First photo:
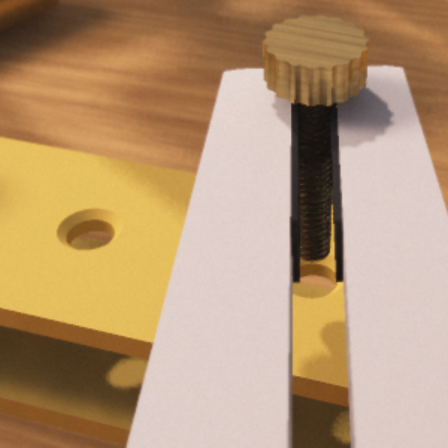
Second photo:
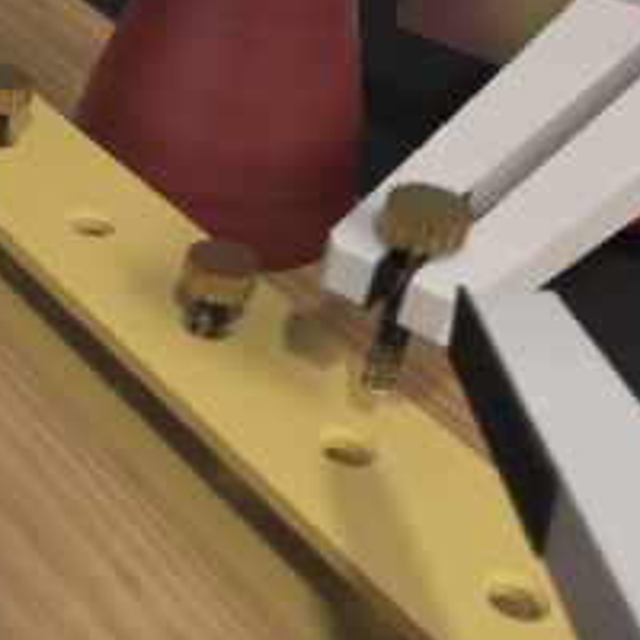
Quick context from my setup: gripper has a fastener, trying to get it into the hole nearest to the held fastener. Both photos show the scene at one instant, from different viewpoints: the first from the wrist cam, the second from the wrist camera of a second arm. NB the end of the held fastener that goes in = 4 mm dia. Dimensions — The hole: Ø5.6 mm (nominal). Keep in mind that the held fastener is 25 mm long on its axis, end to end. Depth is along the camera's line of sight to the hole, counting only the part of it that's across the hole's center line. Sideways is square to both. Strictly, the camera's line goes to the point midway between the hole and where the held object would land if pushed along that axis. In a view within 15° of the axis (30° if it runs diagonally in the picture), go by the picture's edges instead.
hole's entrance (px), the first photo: [312, 274]
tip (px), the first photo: [311, 250]
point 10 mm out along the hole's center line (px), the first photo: [310, 202]
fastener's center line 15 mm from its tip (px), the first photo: [314, 129]
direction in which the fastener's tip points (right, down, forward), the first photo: [-0.02, 0.85, 0.53]
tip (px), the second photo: [377, 385]
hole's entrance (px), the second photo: [346, 446]
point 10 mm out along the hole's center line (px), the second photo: [368, 379]
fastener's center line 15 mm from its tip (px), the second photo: [408, 278]
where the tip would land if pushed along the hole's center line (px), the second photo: [362, 430]
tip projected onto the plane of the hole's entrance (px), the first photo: [312, 301]
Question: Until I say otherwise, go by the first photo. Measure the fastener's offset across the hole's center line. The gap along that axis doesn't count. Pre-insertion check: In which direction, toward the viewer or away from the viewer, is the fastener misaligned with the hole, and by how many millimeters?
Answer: Toward the viewer, 4.2 mm
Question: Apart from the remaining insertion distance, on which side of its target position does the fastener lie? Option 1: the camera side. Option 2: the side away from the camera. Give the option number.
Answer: 1
